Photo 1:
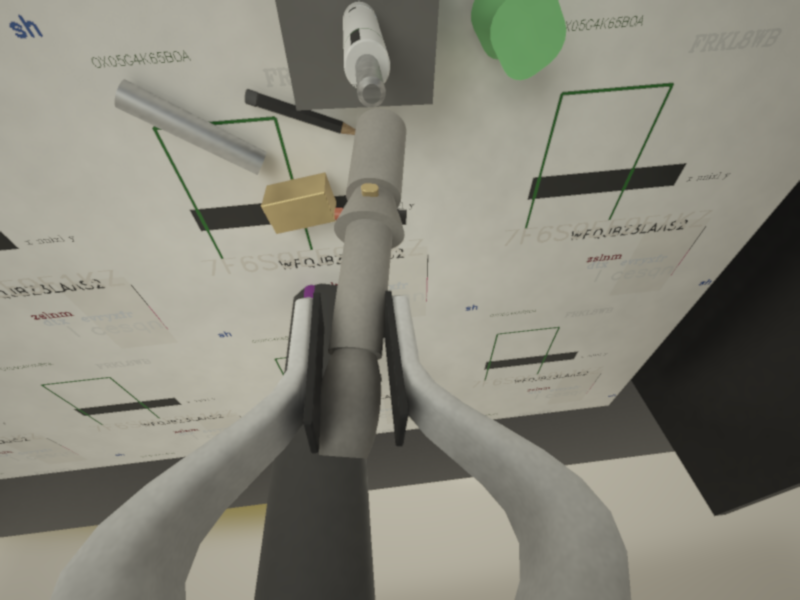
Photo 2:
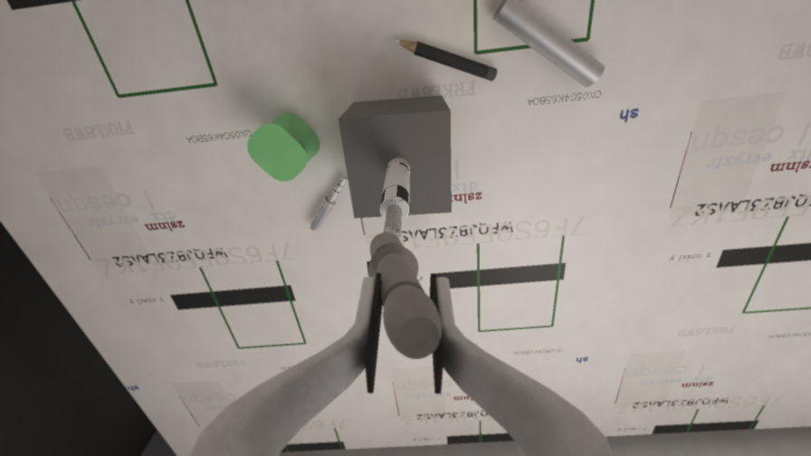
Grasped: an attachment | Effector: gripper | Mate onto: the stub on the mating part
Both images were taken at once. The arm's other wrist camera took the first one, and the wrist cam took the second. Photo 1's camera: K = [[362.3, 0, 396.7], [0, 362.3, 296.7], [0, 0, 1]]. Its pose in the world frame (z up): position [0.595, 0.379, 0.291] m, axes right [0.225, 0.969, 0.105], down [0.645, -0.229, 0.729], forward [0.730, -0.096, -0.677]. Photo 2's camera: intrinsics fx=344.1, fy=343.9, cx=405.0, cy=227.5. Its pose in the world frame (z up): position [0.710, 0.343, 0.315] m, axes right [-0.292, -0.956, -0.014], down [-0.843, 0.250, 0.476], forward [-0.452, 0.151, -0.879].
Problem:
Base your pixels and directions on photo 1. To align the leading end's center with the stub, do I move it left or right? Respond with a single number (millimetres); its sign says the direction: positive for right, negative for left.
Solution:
-1.0
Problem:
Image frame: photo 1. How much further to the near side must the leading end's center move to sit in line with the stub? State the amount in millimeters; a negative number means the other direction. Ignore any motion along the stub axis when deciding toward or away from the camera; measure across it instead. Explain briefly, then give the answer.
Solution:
Photo 1: leading end at [381, 129], stub at [371, 94]
Photo 2: leading end at [385, 248], stub at [392, 235]
Let g be the gap along the axis, d the offset away from photo 1's camera, and s the offset to the right in photo 1
s ≈ 1.0 mm
In photo 1 it looks 8.9 mm out along the axis: 0.31 g + 0.95 d - 0.01 s = 8.9
In photo 2 it looks 5.8 mm out along the axis: 0.5 g - 0.83 d + 0.27 s = 5.8
Solving: g = 17.3 mm, d = 3.7 mm
=> 3.7
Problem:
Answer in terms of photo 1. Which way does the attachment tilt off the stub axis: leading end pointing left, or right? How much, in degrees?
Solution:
12° right
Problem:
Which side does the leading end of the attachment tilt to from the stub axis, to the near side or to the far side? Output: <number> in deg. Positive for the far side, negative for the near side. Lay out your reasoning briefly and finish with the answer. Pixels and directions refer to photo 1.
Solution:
Leading end at [381, 129]
50 mm back along its center line: [362, 293]
If it were straight, that would be at [402, 242]
The difference has a component of 53.6 px to the far side
At about 3.65 px/mm, that's 53.6 / 3.65 = 14.7 mm
Its rear end leans asin(14.7 / 50) = 17° that way, so its leading end points to the near side
=> -17
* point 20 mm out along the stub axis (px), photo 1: [376, 120]
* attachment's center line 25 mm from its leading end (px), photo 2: [391, 262]
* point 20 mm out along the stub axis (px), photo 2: [389, 258]
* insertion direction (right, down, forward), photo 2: [0.01, -0.48, 0.88]
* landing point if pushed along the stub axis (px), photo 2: [388, 228]
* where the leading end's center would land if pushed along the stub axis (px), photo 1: [377, 106]
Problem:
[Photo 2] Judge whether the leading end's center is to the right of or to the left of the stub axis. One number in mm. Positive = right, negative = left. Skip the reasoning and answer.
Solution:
-2.2
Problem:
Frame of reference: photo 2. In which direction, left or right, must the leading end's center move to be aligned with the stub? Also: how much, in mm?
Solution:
2.2 mm right
